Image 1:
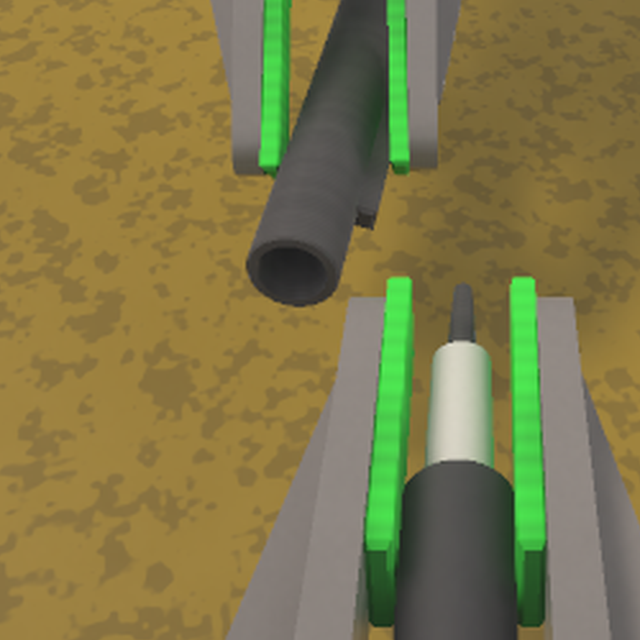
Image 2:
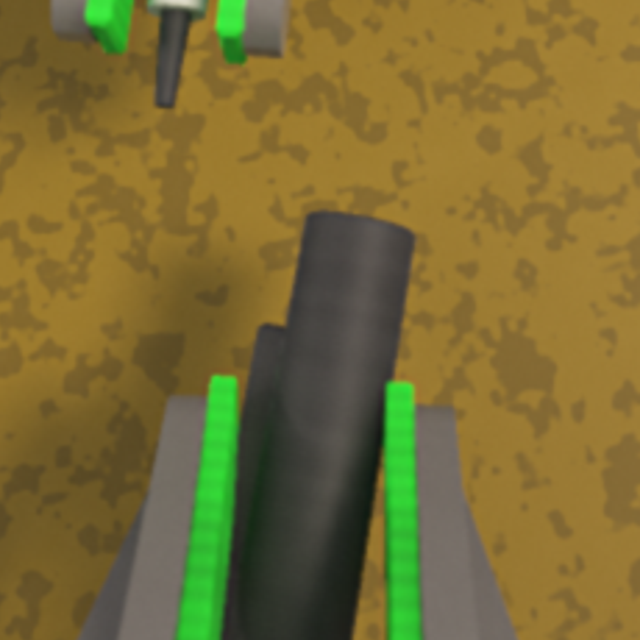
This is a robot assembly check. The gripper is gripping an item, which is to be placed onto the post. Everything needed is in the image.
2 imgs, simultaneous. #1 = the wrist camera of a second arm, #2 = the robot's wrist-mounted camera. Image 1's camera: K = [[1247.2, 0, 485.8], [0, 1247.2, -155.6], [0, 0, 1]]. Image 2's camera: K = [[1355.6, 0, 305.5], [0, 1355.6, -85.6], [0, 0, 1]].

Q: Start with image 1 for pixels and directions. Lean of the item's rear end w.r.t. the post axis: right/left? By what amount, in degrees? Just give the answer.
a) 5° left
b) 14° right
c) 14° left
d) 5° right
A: d
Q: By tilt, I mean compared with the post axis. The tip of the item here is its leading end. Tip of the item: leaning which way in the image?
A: Left
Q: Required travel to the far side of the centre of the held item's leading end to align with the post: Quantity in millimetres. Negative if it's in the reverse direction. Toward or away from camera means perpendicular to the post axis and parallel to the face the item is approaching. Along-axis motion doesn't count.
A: -8
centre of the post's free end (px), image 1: (463, 290)
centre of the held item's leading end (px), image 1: (292, 273)
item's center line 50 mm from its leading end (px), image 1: (373, 15)
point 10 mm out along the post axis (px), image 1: (464, 219)
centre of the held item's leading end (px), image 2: (361, 223)
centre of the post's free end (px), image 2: (164, 106)
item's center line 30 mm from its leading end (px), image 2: (300, 575)
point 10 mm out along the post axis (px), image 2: (149, 216)
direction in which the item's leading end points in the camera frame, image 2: [0.19, -0.92, 0.36]
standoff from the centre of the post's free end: 8 mm
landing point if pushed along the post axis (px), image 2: (367, 137)
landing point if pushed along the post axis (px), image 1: (281, 332)
